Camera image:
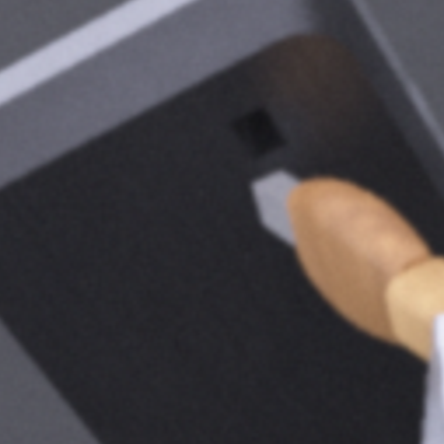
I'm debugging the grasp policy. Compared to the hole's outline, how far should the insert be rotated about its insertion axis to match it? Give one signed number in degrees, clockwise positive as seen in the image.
-18°
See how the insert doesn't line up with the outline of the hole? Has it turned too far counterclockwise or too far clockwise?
clockwise
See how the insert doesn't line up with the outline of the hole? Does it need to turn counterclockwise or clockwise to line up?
counterclockwise
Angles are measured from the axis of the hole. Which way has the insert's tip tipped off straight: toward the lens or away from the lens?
Away from the lens, by 10°.
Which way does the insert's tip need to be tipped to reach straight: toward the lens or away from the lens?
Toward the lens, by 10°.
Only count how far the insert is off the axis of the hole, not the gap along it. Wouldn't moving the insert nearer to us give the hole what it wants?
Yes
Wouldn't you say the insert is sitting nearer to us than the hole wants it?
No
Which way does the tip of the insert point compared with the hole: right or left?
Left
